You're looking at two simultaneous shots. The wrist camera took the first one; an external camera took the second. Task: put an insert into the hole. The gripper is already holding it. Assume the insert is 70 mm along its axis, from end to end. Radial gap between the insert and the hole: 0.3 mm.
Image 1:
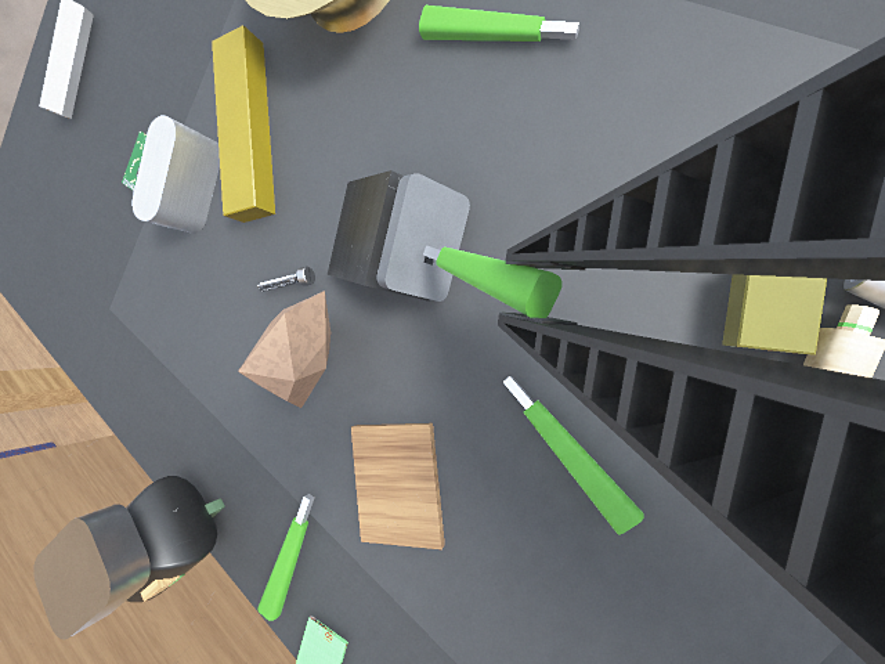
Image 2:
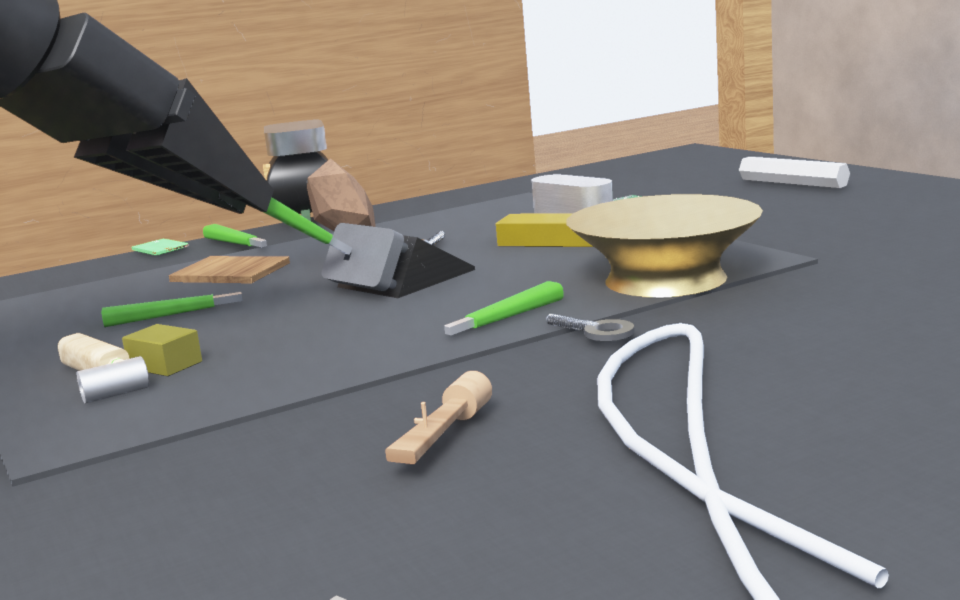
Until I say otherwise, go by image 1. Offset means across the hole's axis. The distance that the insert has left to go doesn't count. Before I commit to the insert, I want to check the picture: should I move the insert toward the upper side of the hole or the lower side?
Move it toward the lower side in the picture.

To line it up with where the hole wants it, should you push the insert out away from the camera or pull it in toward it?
Push out

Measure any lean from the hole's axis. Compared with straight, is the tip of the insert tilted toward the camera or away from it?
The tip is tilted 7° away from the camera.

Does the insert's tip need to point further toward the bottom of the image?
Yes

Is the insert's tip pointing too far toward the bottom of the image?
No
